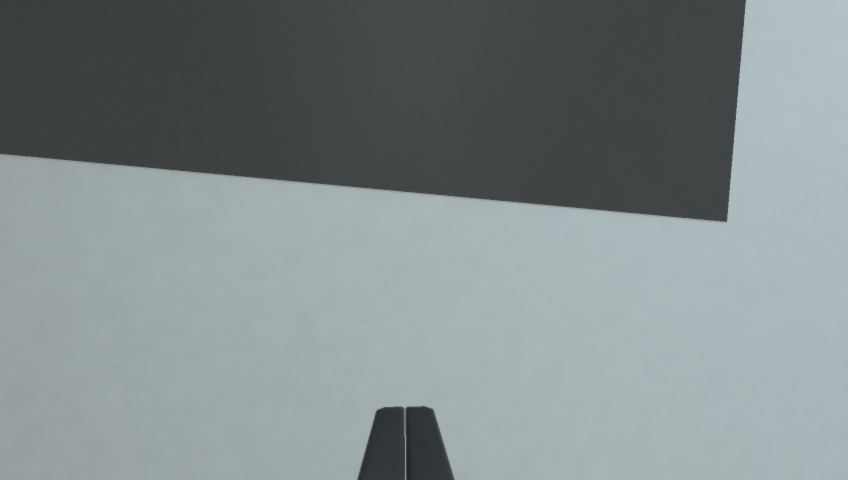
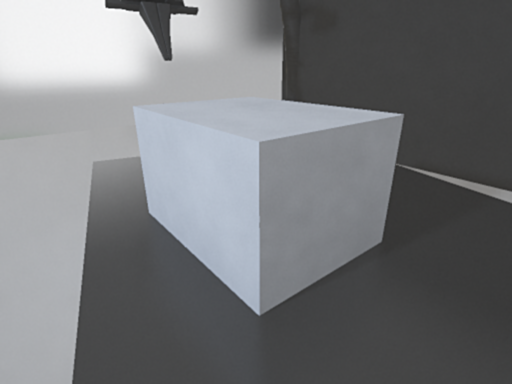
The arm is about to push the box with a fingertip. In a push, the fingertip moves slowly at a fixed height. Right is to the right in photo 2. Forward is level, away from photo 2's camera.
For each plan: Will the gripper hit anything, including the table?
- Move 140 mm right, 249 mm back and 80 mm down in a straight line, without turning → Yes.
